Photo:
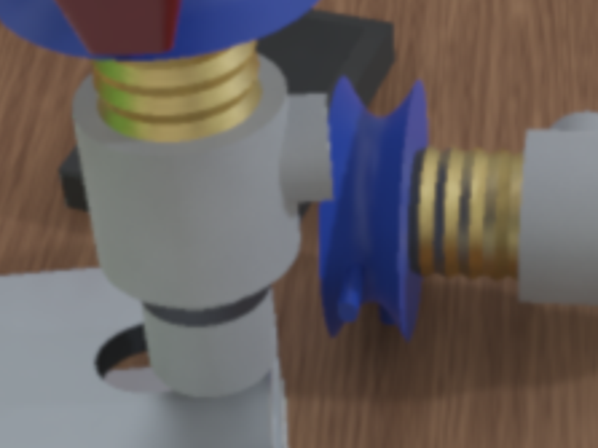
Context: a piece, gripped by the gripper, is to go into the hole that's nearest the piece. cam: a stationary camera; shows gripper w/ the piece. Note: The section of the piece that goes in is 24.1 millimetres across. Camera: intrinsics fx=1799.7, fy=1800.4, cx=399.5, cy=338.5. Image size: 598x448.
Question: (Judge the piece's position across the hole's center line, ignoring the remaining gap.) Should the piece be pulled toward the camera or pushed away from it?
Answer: pushed

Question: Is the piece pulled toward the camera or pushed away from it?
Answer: pulled

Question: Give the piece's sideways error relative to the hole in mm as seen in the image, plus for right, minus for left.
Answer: +11 mm

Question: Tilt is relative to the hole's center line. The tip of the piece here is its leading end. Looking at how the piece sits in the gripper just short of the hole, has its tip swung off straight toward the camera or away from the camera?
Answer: Its tip has swung 5° away from the camera.

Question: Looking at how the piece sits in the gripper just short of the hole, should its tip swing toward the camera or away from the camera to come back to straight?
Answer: Its tip should swing 5° toward the camera.
